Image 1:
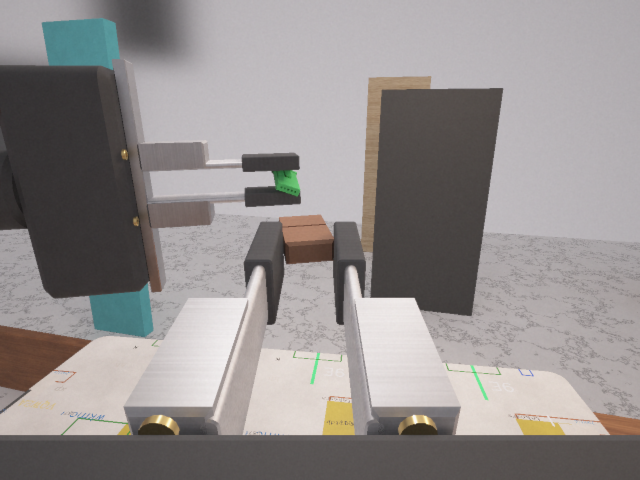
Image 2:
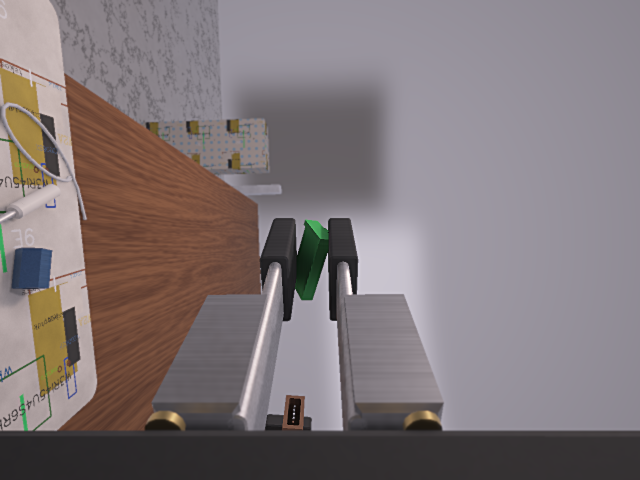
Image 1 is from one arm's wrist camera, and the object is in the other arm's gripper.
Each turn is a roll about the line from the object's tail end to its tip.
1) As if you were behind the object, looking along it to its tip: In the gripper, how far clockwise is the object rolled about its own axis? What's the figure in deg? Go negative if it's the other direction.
-23
